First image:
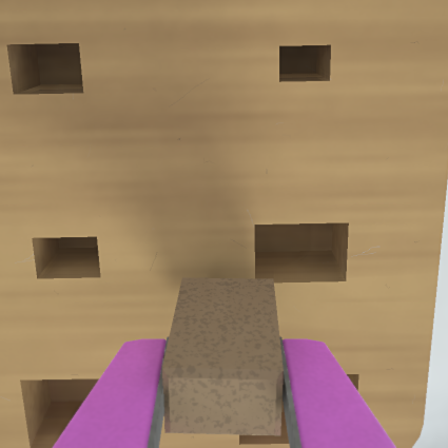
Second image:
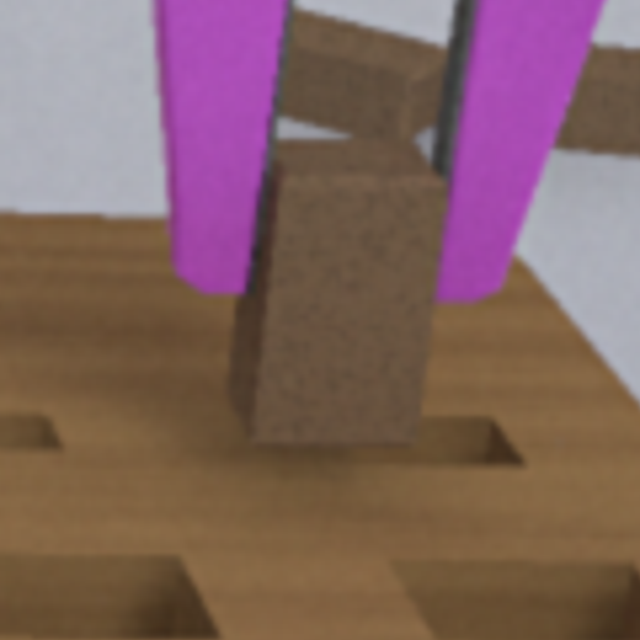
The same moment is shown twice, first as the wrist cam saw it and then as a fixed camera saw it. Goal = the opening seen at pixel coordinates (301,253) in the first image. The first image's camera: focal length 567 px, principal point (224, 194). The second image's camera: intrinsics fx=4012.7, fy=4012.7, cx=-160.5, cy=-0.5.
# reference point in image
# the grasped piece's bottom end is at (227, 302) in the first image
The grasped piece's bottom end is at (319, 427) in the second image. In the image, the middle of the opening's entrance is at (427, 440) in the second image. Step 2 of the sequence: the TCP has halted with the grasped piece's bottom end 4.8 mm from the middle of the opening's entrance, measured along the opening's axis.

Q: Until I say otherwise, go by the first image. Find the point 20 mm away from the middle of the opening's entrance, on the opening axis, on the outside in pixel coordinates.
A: (317, 301)
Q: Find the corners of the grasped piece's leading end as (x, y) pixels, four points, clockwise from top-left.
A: (188, 279), (267, 281), (266, 324), (189, 323)
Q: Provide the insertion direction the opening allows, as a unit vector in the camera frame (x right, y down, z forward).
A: [0.00, -0.29, 0.96]
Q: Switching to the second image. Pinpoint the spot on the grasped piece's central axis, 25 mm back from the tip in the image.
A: (346, 200)
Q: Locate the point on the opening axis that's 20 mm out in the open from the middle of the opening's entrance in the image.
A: (454, 263)
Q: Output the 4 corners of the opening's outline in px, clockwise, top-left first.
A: (327, 413), (492, 417), (529, 468), (360, 464)
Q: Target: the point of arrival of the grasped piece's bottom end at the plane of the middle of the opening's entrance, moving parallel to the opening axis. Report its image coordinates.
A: (313, 470)
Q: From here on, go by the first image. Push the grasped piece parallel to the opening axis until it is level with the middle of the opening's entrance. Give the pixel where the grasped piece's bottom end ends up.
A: (227, 291)
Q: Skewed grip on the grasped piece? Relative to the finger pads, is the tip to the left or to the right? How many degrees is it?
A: right, 2°
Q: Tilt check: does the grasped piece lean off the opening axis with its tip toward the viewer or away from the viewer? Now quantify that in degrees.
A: toward, 1°
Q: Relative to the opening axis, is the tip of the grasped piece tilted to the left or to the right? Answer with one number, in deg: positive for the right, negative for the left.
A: 2
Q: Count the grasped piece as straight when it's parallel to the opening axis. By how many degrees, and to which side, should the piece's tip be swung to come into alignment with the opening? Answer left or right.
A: 2 degrees, left
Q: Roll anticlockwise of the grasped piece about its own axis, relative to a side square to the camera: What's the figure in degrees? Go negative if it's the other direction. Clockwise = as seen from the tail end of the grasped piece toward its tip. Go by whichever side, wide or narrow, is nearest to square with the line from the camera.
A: 3
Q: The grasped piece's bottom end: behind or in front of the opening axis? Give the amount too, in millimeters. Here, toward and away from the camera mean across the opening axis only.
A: behind, 5.7 mm
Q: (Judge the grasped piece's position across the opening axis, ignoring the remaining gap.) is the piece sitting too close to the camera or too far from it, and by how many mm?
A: too far from the camera, 5.7 mm
